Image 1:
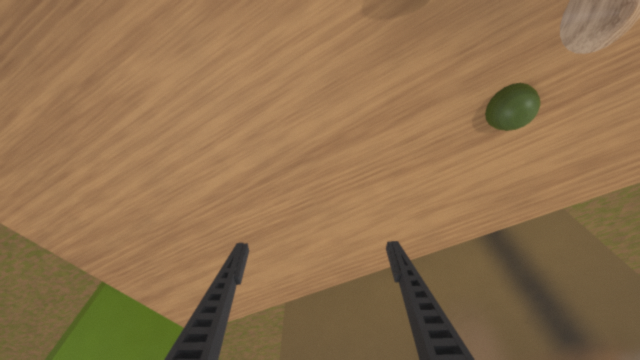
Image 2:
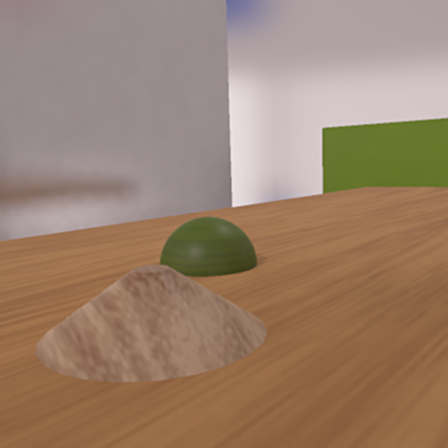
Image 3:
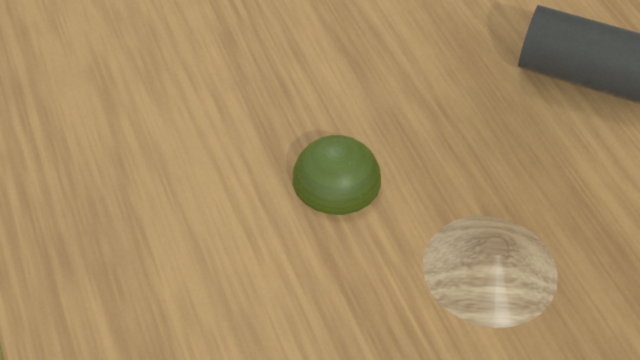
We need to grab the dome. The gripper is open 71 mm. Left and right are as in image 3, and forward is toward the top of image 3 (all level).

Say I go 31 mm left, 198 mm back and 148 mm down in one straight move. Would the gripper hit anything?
No
